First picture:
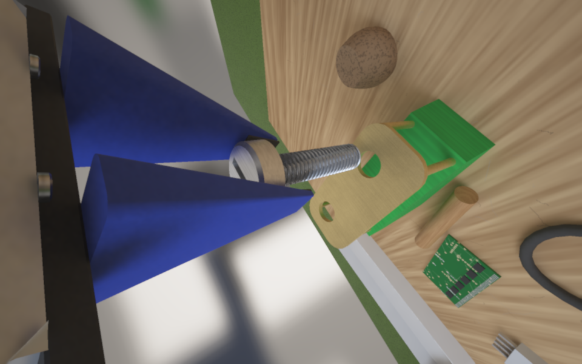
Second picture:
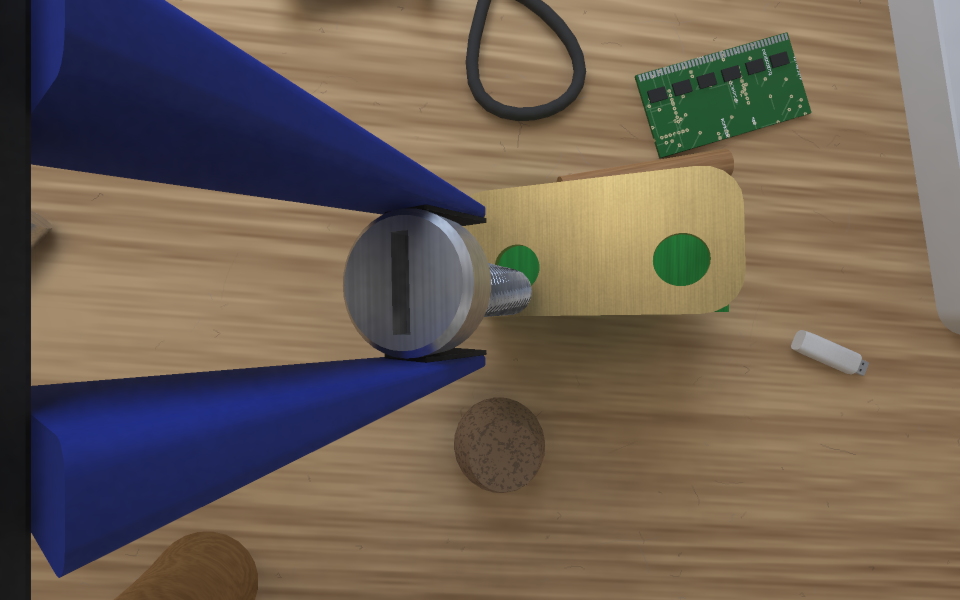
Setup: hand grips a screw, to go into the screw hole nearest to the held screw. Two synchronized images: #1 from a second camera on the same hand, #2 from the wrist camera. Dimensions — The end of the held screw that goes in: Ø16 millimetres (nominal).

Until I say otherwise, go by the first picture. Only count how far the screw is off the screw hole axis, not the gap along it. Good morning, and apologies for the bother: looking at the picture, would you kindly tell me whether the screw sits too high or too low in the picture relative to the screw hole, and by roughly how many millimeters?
Too high, by 7.3 mm
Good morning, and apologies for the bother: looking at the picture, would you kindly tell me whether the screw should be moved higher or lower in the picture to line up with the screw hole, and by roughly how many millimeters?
Lower, by 7.3 mm
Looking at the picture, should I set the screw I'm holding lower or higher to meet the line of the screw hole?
lower
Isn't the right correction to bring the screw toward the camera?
Yes
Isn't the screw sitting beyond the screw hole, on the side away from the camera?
Yes
